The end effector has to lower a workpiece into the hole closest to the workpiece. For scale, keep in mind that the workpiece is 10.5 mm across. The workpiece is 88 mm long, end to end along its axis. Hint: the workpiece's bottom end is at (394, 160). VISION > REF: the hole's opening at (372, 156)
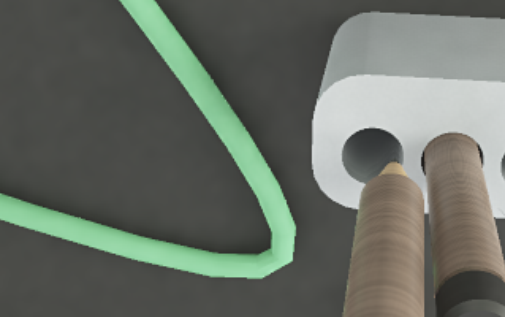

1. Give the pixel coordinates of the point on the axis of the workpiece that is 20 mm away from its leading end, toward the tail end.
(390, 217)
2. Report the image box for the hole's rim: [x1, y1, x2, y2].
[341, 127, 403, 184]
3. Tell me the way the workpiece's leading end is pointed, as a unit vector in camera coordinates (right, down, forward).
[0.07, -0.45, 0.89]
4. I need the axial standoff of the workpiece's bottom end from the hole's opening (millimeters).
8.4
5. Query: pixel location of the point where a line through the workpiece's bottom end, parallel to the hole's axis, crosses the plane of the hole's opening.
(394, 142)
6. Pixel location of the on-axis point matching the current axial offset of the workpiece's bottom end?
(371, 175)
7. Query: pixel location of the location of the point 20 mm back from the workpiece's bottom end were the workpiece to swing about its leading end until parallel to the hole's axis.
(394, 213)
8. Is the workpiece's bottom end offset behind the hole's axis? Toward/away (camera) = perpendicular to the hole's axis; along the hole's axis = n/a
No
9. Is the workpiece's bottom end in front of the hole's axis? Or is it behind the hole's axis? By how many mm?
3.2 mm in front
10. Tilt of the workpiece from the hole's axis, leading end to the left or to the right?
Right
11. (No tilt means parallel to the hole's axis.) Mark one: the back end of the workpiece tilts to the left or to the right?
left
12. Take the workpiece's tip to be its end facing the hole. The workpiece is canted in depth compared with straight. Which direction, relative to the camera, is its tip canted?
Toward the camera
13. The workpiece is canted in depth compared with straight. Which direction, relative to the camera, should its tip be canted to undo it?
Away from the camera
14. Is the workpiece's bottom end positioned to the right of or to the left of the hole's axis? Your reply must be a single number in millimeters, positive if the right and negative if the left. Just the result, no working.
+4.1
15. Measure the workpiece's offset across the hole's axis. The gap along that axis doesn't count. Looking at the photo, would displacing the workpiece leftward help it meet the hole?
Yes
